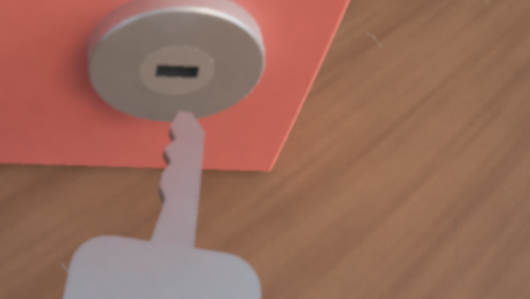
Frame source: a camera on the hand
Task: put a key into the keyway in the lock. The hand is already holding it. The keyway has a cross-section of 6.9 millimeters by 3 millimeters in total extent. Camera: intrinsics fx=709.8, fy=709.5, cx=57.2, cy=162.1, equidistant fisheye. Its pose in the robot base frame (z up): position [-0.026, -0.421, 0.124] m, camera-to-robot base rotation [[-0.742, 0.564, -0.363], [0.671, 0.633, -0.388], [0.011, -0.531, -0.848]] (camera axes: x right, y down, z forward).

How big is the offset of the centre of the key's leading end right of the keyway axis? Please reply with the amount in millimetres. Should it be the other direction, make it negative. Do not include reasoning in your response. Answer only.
0.5
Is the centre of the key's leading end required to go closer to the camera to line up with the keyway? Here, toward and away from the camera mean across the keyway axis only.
no
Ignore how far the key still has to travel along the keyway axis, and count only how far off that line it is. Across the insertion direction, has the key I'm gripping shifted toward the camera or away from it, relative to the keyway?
It has shifted toward the camera.
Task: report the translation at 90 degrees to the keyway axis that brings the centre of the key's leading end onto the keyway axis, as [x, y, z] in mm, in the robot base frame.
[0.0, 0.0, -2.5]
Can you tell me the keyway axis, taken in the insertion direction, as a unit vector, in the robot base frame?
[-0.69, -0.72, 0.00]
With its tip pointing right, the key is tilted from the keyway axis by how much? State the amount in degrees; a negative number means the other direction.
9
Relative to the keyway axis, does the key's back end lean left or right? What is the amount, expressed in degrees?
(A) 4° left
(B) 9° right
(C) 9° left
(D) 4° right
C
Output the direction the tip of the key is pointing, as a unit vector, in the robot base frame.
[-0.80, -0.60, 0.01]
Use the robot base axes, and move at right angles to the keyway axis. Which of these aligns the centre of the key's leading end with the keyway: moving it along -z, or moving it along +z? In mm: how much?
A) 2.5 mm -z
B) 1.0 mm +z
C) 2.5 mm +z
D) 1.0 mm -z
A
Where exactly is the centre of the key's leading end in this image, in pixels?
(184, 116)
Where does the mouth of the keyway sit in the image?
(177, 71)
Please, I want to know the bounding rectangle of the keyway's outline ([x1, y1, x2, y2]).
[154, 64, 199, 78]
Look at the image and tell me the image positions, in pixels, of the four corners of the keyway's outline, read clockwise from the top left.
(157, 64), (199, 66), (196, 78), (154, 76)
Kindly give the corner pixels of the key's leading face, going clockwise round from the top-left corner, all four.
(179, 111), (191, 112), (189, 121), (177, 119)
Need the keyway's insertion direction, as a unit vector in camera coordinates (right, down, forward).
[0.03, -0.85, 0.53]
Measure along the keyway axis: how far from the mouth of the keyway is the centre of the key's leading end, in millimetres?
10.7 mm
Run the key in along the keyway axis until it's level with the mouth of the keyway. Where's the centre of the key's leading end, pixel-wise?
(179, 61)
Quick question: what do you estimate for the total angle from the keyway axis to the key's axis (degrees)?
9°
